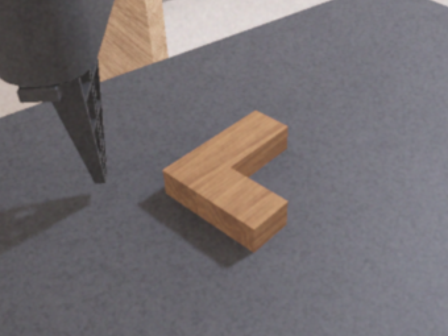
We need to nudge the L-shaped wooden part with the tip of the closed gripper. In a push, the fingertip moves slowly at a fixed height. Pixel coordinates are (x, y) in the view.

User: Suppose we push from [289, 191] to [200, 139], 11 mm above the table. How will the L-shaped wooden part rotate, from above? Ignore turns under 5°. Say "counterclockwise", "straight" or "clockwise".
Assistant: counterclockwise

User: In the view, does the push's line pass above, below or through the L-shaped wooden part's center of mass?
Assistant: Above it

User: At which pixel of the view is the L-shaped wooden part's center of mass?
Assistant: [233, 174]

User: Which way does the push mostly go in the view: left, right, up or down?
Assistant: left
